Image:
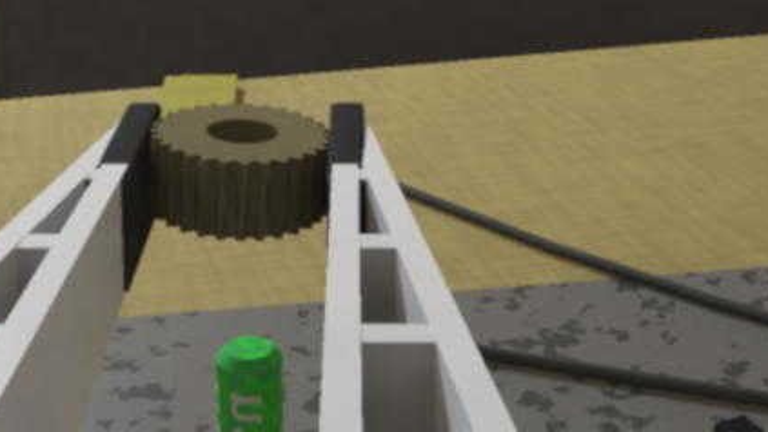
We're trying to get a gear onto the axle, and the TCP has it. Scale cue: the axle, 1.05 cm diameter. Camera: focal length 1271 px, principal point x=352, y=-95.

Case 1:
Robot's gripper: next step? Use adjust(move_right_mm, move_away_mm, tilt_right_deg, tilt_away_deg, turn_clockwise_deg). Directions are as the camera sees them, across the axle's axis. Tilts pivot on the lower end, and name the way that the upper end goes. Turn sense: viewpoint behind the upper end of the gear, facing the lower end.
adjust(1.3, 8.8, -4, 0, 0)
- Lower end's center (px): x=238, y=203
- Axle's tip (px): x=249, y=347
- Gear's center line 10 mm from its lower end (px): x=241, y=139
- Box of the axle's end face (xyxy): [225, 336, 272, 359]
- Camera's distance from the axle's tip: 21.4 cm
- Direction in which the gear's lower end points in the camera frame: [-0.07, 0.99, 0.15]
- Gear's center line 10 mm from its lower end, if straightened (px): x=237, y=139
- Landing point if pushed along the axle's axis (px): x=240, y=377
